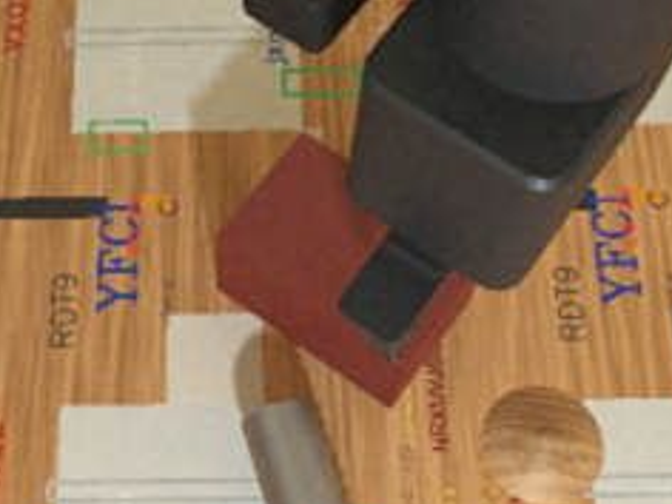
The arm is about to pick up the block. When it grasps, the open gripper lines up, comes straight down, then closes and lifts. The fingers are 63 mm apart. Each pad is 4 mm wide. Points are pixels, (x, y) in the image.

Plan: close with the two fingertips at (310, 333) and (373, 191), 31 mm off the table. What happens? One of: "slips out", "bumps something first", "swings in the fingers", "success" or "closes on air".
success
